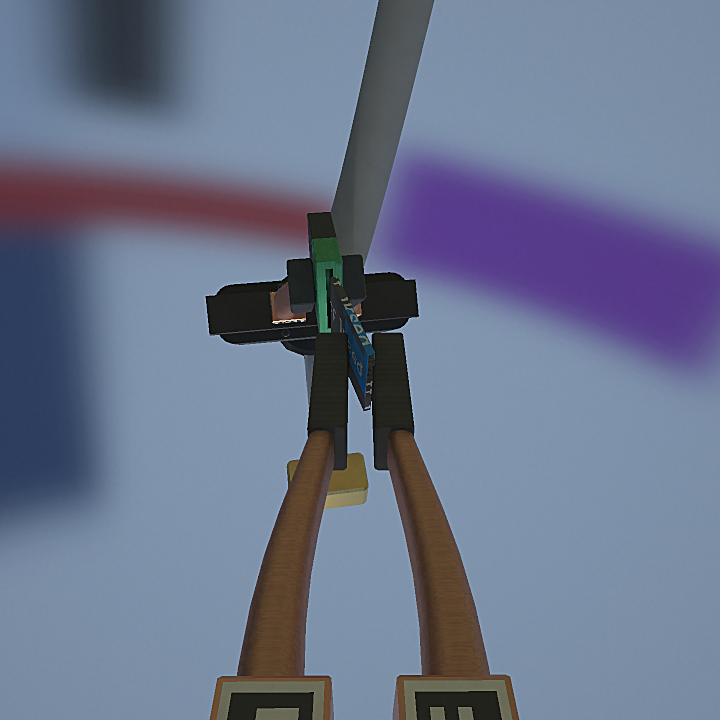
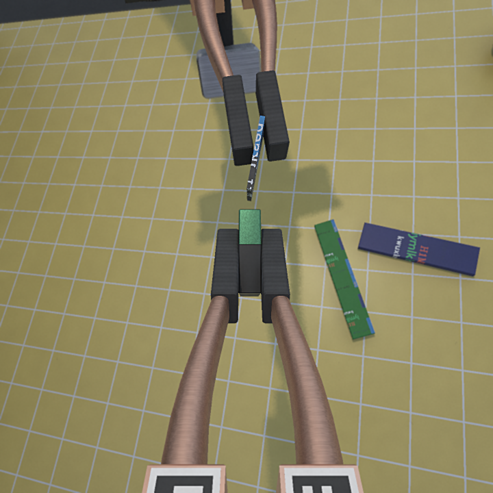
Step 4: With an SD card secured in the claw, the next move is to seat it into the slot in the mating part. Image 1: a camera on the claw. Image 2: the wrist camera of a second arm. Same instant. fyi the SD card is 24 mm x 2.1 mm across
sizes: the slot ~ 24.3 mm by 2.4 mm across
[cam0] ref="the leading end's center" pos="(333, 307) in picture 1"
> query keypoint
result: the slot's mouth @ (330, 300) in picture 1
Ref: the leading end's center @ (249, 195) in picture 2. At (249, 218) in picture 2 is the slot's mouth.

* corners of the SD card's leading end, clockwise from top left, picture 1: (330, 277), (337, 275), (337, 333), (330, 335)
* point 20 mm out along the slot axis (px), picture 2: (249, 174)
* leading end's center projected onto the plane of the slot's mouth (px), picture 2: (249, 222)
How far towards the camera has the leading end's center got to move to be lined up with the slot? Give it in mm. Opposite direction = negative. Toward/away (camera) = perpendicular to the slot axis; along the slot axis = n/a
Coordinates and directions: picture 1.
-6
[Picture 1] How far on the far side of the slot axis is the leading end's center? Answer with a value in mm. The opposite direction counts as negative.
-6
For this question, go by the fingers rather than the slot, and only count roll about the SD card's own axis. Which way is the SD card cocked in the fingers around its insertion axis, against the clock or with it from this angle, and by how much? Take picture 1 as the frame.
With the clock, 1.8°
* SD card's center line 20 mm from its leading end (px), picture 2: (257, 152)
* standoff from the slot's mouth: 12 mm
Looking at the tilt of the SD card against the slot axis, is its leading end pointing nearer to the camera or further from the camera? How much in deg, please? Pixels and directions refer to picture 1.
nearer, 7.1°
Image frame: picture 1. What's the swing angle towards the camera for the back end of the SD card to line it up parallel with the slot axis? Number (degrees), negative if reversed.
7.1
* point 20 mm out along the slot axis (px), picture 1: (337, 338)
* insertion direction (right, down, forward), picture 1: [-0.15, -0.67, 0.72]
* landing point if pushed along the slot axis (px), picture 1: (329, 284)
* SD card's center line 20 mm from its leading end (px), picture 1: (354, 353)
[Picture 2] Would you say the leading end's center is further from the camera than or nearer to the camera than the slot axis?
further
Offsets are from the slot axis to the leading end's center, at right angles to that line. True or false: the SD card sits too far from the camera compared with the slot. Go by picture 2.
True
